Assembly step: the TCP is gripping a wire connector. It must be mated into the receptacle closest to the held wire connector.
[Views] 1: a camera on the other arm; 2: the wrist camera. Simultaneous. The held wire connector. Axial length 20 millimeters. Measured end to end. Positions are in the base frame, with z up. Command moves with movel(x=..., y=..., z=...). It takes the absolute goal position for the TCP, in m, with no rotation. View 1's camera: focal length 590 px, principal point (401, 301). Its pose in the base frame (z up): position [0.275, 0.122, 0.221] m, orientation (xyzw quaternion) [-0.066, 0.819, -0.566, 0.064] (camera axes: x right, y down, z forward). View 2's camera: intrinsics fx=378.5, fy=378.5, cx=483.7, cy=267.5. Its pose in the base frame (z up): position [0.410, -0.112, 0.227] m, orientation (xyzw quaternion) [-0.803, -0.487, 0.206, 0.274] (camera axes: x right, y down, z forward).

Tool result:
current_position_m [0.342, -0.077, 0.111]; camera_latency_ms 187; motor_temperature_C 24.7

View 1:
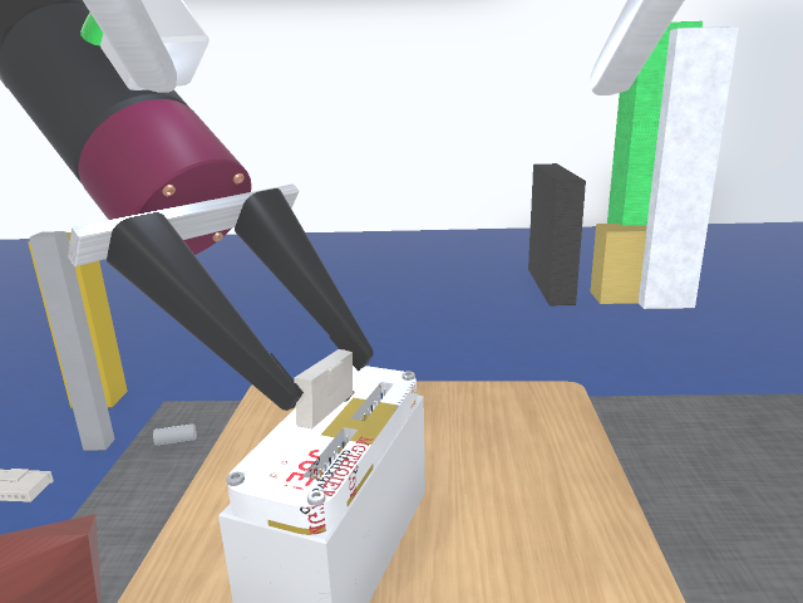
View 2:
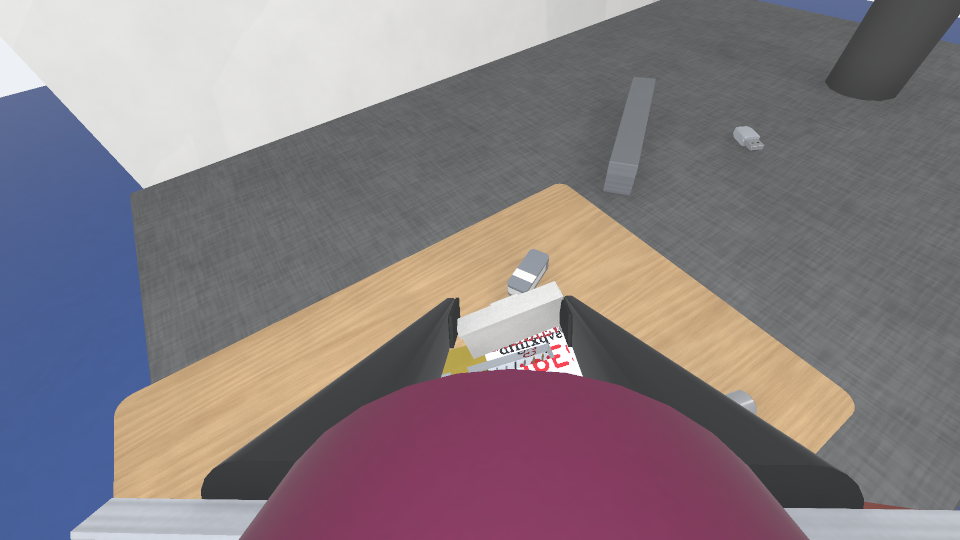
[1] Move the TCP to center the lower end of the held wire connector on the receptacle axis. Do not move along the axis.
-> movel(x=0.342, y=-0.079, z=0.111)
